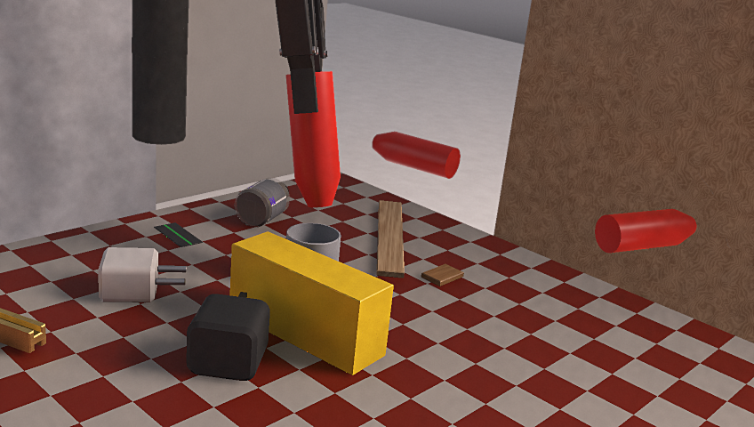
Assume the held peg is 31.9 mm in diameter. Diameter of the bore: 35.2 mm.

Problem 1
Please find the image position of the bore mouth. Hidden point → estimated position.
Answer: (313, 233)
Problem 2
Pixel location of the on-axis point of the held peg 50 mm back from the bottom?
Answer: (314, 134)
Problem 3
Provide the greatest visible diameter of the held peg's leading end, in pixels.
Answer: 24 px
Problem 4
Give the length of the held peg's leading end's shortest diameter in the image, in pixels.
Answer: 3 px
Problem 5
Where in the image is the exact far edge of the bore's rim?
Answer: (314, 223)
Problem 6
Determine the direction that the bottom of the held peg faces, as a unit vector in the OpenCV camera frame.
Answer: [0.07, 0.99, 0.14]
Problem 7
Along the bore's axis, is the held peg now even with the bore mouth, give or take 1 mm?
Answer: No
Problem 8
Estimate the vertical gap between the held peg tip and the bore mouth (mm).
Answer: 17.2 mm
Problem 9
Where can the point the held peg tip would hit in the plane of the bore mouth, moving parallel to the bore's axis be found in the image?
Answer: (318, 228)
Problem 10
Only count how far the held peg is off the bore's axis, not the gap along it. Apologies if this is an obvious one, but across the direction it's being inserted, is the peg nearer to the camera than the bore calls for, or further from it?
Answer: further
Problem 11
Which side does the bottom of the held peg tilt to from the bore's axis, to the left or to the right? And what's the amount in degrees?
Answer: Right, 9 degrees
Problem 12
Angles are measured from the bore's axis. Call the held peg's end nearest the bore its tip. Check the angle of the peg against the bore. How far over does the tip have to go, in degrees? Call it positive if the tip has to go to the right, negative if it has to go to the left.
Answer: -9°
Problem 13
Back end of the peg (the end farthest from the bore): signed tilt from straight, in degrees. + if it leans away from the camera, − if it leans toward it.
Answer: 13°
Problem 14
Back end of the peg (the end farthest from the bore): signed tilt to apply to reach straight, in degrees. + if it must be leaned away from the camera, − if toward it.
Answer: -13°
